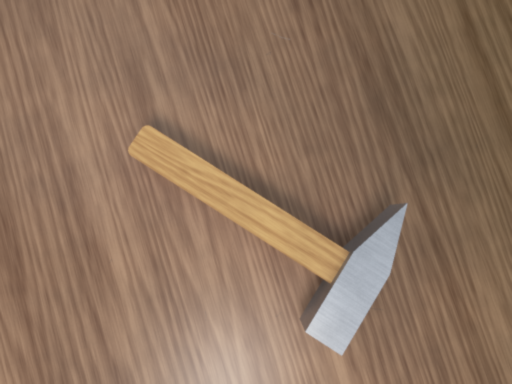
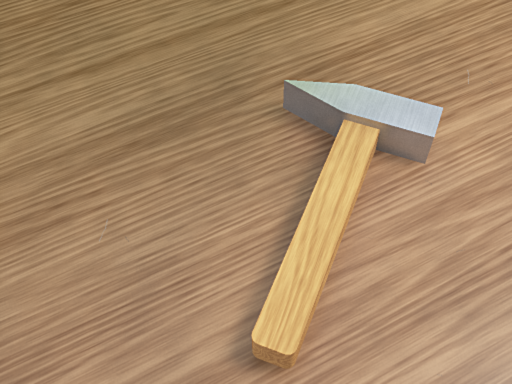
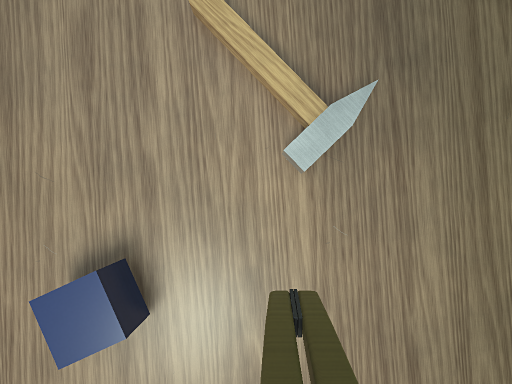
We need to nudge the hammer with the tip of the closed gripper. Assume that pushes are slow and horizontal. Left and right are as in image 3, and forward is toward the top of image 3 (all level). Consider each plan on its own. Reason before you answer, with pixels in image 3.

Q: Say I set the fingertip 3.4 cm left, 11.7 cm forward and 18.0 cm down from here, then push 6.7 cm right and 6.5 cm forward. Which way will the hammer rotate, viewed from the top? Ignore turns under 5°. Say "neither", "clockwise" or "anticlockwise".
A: Center of mass: (318, 124)
Path: (234, 99) to (312, 23)
Looking along the push, its line passes 6.6 cm left of the center of mass.
Pushing on the left turns it clockwise.
Answer: clockwise

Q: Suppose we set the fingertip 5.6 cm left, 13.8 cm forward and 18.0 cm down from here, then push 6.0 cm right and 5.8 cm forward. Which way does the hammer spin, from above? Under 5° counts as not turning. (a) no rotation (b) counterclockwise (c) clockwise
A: Center of mass: (318, 124)
Path: (208, 76) to (278, 8)
Looking along the push, its line passes 9.6 cm left of the center of mass.
Pushing on the left turns it clockwise.
Answer: c

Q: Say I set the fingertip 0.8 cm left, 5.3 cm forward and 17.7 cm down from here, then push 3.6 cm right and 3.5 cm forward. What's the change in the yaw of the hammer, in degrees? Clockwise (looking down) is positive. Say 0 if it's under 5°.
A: Center of mass: (318, 124)
Path: (264, 173) to (307, 132)
Looking along the push, its line passes 0.2 cm left of the center of mass.
That leaves almost no lever to turn it.
Answer: 0
